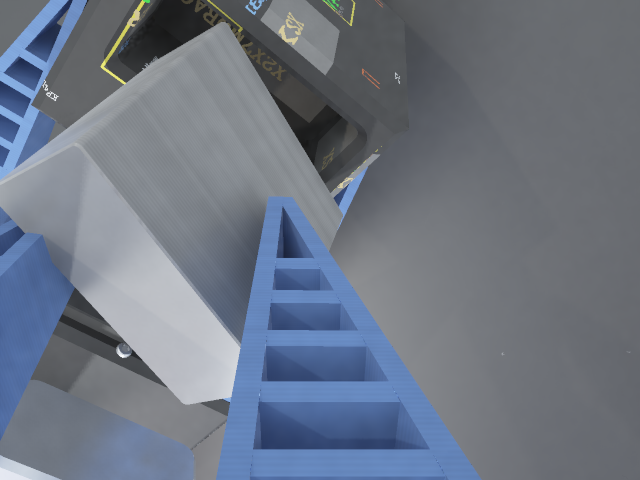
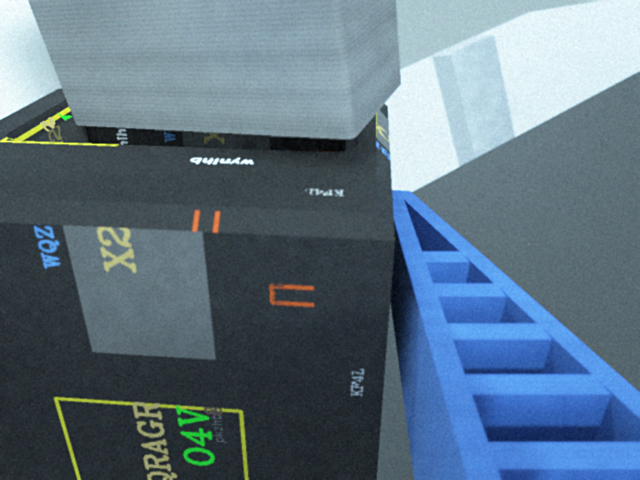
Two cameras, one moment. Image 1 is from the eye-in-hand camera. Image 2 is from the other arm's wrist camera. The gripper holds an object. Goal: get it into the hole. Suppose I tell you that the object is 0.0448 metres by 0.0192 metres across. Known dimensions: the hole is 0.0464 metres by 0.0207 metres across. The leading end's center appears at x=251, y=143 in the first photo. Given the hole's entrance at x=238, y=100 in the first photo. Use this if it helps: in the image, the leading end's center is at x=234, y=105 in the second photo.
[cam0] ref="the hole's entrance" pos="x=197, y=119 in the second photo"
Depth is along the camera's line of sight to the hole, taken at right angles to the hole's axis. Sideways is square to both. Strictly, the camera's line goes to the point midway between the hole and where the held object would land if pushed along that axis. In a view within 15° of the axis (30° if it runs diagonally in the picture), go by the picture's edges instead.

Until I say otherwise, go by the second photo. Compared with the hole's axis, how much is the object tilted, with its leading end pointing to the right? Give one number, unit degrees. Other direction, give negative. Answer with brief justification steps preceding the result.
Leading end at x=234, y=105
10 mm back along its center line: x=218, y=35
If it were straight, that would be at x=229, y=33
The difference has a component of 11.5 px to the left
At about 7.45 px/mm, that's 11.5 / 7.45 = 1.5 mm
Its rear end leans asin(1.5 / 10) = 9° that way, so its leading end points to the right
=> +9
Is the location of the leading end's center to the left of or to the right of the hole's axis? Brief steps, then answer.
Leading end at x=234, y=105, hole at x=197, y=119
Gap along the axis ≈ 3.4 mm
Pushed straight in, it lands at x=235, y=128
Its miss has a component of 37.8 px to the right
Scale that way ≈ 6.72 px/mm
Offset = 37.8 / 6.72 = 5.6 mm
=> Right
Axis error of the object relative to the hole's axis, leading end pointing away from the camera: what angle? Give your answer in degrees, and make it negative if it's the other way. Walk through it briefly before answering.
If it were straight, the object would be seen about 74° from end-on
It's seen about 71° from end-on
Its rear end leans 74 - 71 = 3° nearer to the camera, so its leading end points further from the camera
=> +3
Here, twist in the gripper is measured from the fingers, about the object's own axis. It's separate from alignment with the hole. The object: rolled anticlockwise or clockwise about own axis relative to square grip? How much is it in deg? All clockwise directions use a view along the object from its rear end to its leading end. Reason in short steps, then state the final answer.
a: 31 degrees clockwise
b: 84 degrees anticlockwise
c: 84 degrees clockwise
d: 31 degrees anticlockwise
Across its leading end, its midline runs from x=116, y=102 to x=381, y=110
Square in the fingers, that would run from x=175, y=77 to x=321, y=147
So it's rolled about 31° anticlockwise
=> d
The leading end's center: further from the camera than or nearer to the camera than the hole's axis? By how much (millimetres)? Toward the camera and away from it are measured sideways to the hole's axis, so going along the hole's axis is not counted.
Nearer, 5.7 mm
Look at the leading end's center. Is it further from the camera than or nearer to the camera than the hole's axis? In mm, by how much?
Nearer, 5.7 mm
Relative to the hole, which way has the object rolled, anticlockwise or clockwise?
Clockwise
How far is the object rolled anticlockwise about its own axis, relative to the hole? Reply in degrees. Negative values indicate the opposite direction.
-19
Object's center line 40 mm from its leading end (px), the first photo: x=159, y=269
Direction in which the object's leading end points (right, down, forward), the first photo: [0.26, -0.60, 0.76]
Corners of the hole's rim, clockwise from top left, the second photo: x=16, y=136, x=81, y=97, x=350, y=104, x=343, y=147
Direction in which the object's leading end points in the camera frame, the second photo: [0.14, 0.83, 0.54]
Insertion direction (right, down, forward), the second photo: [0.00, 0.88, 0.48]
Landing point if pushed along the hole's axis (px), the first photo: x=255, y=134
